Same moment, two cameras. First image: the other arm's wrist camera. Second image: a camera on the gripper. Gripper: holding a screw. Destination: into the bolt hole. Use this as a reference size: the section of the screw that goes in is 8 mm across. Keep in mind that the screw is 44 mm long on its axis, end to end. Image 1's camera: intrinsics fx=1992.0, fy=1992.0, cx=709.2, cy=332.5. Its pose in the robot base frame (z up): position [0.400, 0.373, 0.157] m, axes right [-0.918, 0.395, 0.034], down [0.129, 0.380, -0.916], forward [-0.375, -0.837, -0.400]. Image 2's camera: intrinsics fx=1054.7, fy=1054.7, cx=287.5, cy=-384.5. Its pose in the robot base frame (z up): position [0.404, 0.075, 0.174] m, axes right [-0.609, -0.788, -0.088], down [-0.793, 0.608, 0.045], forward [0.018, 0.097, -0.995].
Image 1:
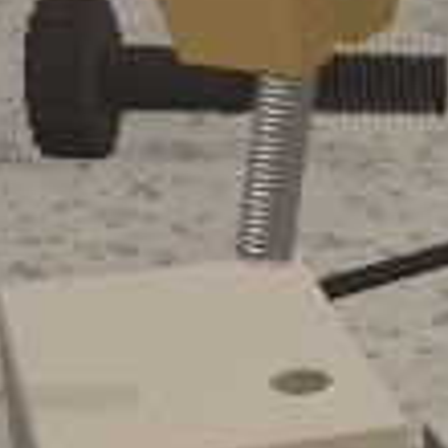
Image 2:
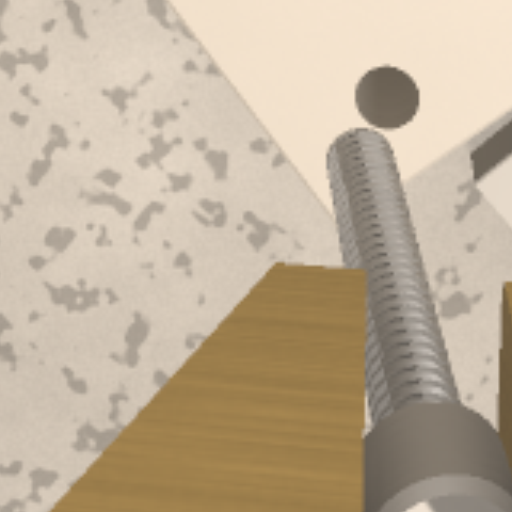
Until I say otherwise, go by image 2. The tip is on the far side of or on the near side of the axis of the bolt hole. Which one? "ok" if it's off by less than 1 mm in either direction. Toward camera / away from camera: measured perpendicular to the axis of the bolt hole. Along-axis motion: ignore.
Near side

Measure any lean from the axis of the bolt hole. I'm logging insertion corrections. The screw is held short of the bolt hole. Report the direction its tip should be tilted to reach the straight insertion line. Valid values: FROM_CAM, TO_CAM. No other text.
FROM_CAM

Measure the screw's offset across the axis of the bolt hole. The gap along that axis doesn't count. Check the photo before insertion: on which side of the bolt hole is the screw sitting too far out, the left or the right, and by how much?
The left, 3.3 mm

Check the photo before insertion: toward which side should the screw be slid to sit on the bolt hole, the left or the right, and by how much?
The right, 3.3 mm

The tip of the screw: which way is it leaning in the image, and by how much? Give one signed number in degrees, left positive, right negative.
10°
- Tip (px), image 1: [263, 258]
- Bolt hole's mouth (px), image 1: [300, 381]
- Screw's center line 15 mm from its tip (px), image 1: [277, 151]
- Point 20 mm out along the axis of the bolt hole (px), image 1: [293, 249]
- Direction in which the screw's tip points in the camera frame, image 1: [-0.19, 0.95, 0.27]
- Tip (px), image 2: [359, 157]
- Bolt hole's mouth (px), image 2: [387, 97]
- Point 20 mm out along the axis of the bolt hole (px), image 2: [388, 185]
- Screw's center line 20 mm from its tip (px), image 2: [390, 296]
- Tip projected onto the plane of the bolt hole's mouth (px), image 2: [362, 75]
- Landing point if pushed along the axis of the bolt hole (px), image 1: [271, 388]

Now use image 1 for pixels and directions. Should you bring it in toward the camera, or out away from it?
Out away from it

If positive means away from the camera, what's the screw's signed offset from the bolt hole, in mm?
-1.6 mm
